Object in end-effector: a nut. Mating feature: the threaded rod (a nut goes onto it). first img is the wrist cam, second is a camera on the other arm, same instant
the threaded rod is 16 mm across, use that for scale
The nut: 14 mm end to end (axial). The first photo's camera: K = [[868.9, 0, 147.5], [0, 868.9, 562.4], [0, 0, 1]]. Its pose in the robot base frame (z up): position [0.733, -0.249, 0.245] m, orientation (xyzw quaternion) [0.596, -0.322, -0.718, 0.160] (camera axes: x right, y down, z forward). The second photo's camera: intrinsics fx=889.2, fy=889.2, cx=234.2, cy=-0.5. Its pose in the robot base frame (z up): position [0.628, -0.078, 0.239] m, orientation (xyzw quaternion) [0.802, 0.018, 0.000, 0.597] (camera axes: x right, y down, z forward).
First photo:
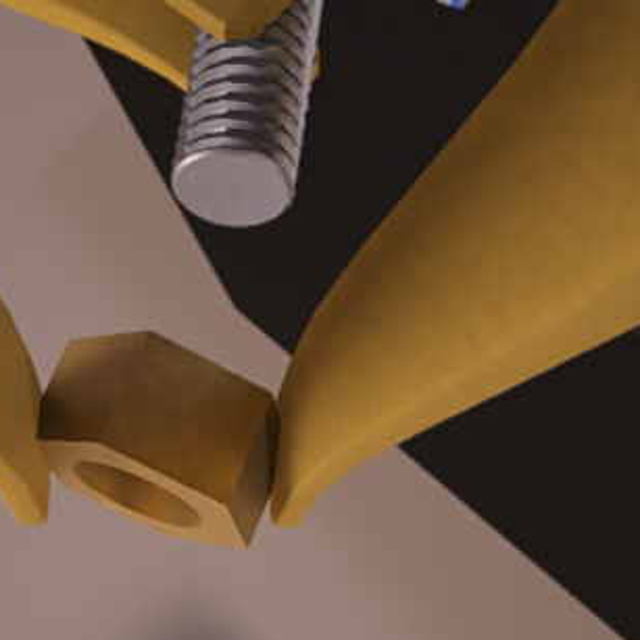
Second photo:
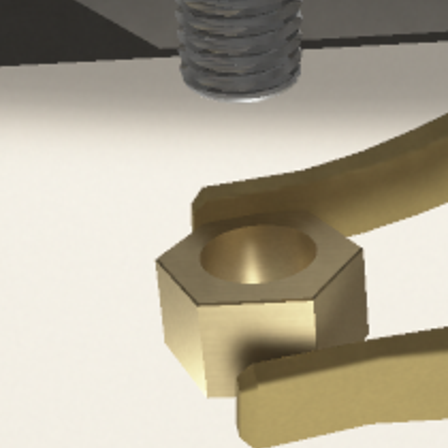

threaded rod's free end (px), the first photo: [231, 192]
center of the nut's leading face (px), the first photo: [182, 394]
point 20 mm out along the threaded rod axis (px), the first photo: [207, 337]
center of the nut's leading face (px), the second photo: [258, 252]
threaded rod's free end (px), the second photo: [241, 73]
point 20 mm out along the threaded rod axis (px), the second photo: [245, 198]
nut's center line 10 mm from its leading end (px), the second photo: [264, 316]
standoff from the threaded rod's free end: 28.3 mm
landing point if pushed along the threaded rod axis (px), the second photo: [253, 79]
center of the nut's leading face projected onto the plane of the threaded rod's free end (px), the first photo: [217, 185]

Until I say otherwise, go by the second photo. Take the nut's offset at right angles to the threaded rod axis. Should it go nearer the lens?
No

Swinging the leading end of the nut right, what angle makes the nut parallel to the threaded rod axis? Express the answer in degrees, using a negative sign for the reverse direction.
3

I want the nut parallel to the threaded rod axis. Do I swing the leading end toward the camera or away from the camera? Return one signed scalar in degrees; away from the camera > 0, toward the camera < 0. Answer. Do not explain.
-14
